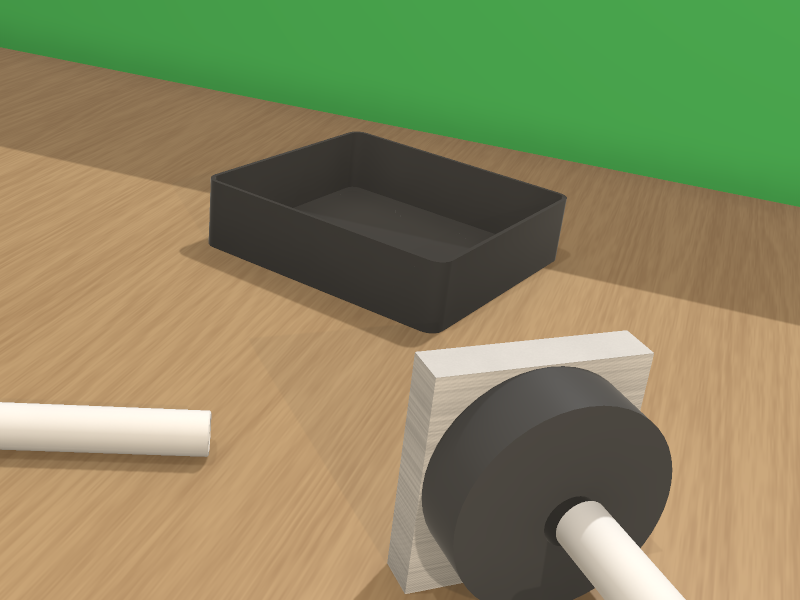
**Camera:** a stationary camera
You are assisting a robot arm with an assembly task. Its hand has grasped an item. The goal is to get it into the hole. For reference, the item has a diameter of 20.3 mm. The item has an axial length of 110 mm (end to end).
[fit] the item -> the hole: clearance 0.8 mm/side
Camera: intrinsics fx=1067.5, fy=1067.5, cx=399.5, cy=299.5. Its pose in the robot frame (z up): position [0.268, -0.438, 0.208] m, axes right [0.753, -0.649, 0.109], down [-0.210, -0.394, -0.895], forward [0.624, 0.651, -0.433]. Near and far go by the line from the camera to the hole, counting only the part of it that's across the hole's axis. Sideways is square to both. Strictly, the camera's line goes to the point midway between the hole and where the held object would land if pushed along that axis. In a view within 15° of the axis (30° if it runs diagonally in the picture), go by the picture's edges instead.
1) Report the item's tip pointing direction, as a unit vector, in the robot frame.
[0.30, 0.95, 0.03]
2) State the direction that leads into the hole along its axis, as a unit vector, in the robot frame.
[0.32, 0.95, 0.00]
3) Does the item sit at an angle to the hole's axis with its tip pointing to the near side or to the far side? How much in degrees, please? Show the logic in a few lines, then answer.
Tip at (580,524)
30 mm back along its center line: (628,580)
If it were straight, that would be at (627,579)
The difference has a component of 1.8 px to the far side
At about 1.85 px/mm, that's 1.8 / 1.85 = 1.0 mm
Its rear end leans asin(1.0 / 30) = 2° that way, so its tip points to the near side
Final answer: 2° to the near side
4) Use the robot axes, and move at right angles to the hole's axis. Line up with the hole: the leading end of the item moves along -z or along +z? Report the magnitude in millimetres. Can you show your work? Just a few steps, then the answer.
Move right ≈ -2.1 mm, along [0.72, -0.24, 0.66]
Move to the far side ≈ 0.1 mm, along [0.62, -0.21, -0.76]
z: -2.1 × 0.66 + 0.1 × -0.76 = -1.5 mm
Final answer: 1.5 mm -z
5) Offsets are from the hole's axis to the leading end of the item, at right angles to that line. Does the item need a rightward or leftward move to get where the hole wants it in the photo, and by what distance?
Leftward, 2.1 mm
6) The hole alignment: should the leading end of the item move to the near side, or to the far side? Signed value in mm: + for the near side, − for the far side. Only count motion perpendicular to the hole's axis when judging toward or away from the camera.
-0.1
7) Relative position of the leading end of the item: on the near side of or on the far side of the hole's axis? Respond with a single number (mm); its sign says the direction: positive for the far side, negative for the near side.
-0.1
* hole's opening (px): (570,521)
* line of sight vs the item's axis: 52°
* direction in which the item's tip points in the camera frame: [-0.39, -0.46, 0.80]
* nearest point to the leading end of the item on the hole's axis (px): (576,528)
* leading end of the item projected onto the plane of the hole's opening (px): (575,517)
